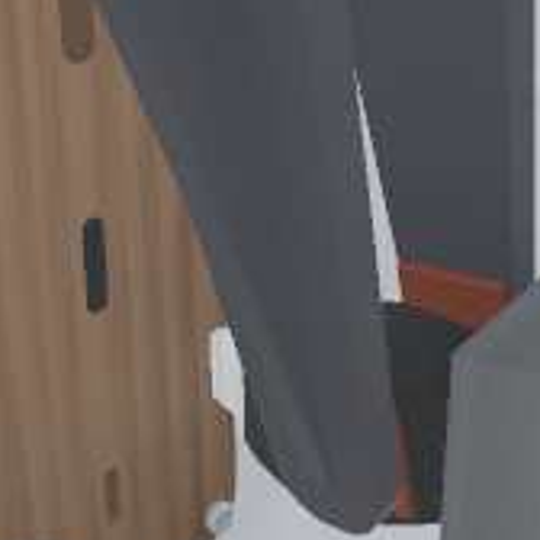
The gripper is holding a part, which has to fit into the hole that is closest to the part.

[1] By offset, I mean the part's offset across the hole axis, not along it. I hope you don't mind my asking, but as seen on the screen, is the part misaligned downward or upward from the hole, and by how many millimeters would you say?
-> Downward, 8 mm

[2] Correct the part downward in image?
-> No

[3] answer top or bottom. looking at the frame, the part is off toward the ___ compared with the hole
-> bottom

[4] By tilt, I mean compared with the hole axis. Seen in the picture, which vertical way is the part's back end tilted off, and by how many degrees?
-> Up, 3°

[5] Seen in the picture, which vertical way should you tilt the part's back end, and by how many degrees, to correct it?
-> Down, 3°

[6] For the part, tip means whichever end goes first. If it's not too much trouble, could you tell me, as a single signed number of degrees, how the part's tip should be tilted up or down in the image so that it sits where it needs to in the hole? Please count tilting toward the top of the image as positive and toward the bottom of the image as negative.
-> +3°

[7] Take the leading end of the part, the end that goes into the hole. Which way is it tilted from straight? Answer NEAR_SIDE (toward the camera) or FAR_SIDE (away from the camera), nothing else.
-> NEAR_SIDE

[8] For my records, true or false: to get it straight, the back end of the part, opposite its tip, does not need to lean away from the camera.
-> True

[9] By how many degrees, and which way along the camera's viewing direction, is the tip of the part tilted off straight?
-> 6° toward the camera

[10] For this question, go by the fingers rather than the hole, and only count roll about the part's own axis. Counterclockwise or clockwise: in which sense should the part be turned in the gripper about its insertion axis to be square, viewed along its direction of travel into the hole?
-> Counterclockwise

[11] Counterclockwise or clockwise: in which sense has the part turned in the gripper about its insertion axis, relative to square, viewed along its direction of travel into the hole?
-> Clockwise

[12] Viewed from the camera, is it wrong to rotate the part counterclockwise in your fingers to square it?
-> No
